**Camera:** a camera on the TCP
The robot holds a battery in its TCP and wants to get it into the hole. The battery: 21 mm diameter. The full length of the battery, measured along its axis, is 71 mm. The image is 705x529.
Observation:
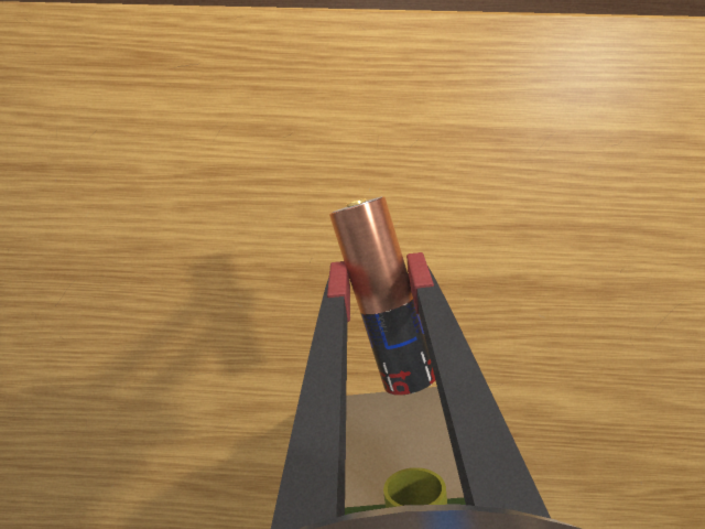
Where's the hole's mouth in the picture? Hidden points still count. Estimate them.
(414, 487)
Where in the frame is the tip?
(411, 381)
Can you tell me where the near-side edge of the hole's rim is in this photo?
(416, 507)
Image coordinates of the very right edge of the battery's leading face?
(437, 374)
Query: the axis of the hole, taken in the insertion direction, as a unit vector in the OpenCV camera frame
[0.12, 0.97, 0.21]
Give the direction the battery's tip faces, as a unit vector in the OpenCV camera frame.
[0.30, 0.94, 0.15]
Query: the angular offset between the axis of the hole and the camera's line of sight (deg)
52°
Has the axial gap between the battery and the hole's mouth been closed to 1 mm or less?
no
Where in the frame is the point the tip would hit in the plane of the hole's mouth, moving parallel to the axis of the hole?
(422, 490)
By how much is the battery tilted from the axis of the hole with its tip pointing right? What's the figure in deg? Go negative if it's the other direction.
+11
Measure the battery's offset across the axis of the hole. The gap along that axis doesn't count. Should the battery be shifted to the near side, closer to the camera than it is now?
No
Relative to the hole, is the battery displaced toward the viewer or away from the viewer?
Toward the viewer
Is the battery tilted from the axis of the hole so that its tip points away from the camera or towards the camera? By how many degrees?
towards, 2°
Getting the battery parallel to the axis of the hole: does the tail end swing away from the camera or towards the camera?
towards
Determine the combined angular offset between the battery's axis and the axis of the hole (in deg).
11°
